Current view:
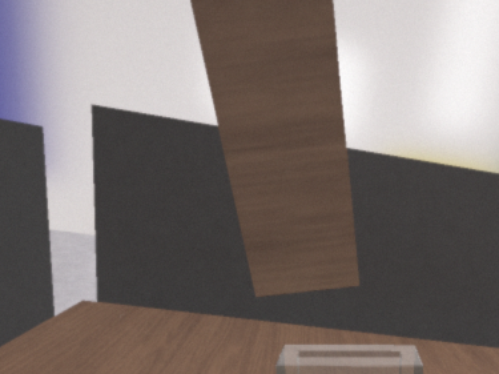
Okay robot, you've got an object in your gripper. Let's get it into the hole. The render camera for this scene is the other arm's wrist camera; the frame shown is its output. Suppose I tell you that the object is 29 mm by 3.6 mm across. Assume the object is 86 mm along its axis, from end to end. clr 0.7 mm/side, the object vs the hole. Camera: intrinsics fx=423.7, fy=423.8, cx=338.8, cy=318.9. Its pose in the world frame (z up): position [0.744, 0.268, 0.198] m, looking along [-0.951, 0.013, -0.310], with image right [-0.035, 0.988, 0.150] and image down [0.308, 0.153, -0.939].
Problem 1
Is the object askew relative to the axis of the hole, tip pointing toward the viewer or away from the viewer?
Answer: Away
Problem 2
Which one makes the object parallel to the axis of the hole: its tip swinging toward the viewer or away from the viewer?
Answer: Toward
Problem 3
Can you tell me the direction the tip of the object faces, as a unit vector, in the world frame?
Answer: [-0.18, 0.25, -0.95]
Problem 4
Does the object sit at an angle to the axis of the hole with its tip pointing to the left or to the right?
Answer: Right
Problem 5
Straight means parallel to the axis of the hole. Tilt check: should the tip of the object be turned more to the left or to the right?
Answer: left
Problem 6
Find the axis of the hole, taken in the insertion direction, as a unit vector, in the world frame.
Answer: [0.00, 0.16, -0.99]
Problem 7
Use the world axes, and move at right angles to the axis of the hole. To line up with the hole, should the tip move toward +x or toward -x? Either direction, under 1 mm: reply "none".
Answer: none
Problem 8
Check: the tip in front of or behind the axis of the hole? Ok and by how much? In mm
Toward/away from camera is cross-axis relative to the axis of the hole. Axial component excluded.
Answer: 0.6 mm behind
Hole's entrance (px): (349, 354)
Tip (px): (307, 289)
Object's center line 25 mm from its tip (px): (293, 199)
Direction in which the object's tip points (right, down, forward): [0.11, 0.87, 0.47]
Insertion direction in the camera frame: [0.01, 0.95, 0.31]
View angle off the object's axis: 66°
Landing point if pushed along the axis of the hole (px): (309, 354)
